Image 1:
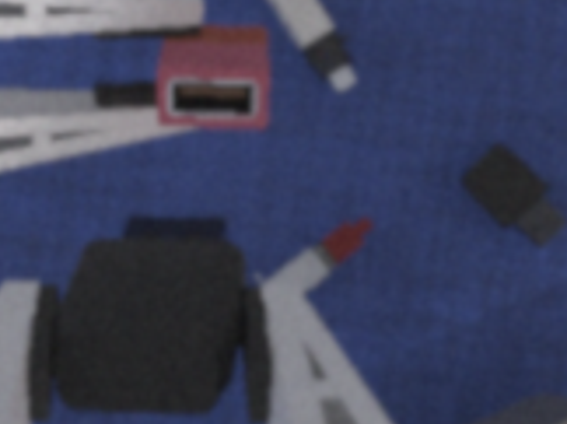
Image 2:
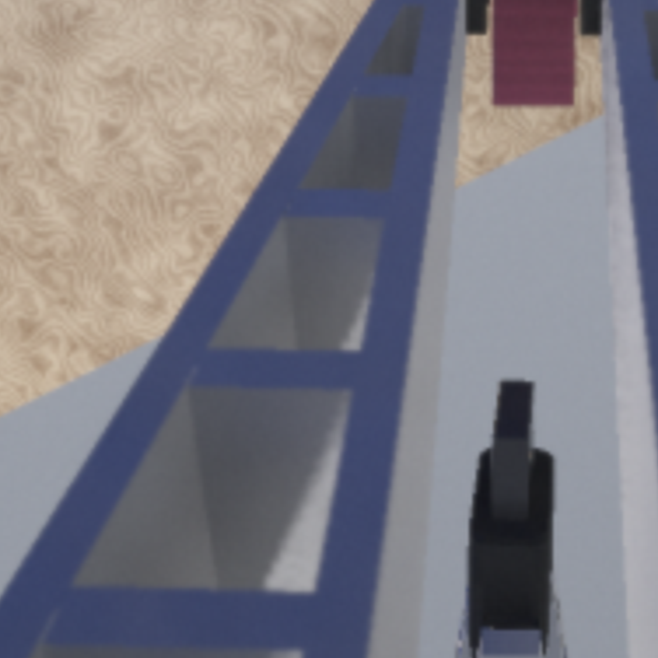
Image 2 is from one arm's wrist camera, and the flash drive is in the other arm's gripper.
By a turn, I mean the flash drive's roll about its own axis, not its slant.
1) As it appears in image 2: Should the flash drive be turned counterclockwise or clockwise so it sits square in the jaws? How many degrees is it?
Counterclockwise, 3.5 deg
